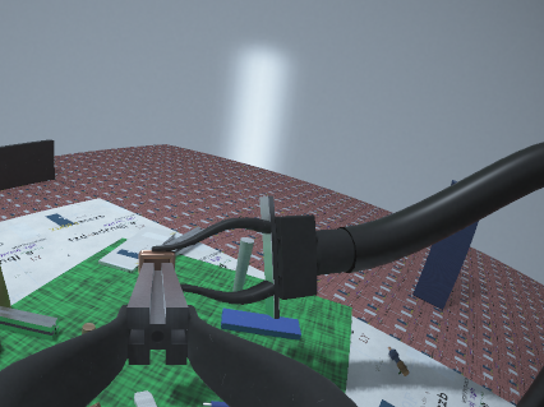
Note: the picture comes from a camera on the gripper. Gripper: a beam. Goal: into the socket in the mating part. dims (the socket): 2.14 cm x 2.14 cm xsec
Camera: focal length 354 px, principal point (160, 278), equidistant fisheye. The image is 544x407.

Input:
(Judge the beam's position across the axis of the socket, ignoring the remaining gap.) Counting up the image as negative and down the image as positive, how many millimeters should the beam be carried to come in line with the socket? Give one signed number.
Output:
+2.7 mm
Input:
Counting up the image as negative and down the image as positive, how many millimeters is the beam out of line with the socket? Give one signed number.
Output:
-2.7 mm
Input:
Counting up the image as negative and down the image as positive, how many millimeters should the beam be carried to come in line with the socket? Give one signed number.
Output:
+2.7 mm
